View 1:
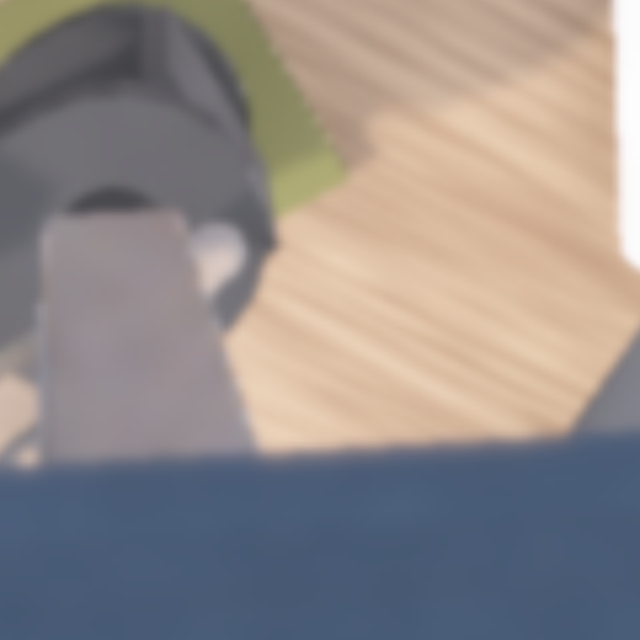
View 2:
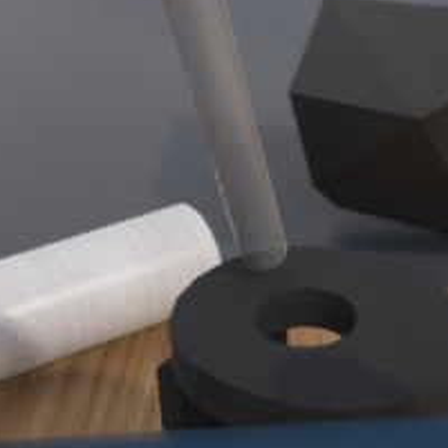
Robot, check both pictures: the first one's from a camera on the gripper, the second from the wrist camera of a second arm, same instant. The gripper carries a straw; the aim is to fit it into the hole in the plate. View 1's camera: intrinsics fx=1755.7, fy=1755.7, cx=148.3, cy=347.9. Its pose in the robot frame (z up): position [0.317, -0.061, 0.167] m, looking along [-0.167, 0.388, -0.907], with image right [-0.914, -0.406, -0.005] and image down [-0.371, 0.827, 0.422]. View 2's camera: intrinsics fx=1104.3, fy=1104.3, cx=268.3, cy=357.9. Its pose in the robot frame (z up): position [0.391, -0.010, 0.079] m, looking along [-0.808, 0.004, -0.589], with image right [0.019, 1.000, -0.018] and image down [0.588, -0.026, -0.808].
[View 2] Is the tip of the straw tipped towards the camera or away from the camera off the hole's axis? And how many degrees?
Away, 16°

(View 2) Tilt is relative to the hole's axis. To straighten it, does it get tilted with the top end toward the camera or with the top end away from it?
Top away

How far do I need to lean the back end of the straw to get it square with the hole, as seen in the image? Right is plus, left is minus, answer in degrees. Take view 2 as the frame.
10°

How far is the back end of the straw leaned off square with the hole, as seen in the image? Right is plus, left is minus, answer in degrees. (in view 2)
-10°

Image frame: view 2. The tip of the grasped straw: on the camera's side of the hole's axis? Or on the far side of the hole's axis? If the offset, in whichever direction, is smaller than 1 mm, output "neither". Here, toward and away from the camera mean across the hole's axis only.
Far side

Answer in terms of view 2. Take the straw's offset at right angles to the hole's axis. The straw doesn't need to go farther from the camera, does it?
No, it doesn't.
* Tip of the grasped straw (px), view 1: [217, 250]
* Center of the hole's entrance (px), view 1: [114, 242]
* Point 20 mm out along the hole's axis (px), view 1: [108, 331]
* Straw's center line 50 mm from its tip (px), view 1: [106, 332]
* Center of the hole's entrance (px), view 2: [305, 316]
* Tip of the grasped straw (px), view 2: [264, 252]
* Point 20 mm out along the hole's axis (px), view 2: [305, 137]
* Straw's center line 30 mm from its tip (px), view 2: [199, 19]
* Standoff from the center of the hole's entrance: 3 mm
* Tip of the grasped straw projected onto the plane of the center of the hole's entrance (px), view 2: [264, 273]
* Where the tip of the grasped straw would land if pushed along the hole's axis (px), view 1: [216, 240]

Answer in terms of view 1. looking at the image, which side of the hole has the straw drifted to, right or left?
right

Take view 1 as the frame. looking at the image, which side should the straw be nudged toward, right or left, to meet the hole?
left
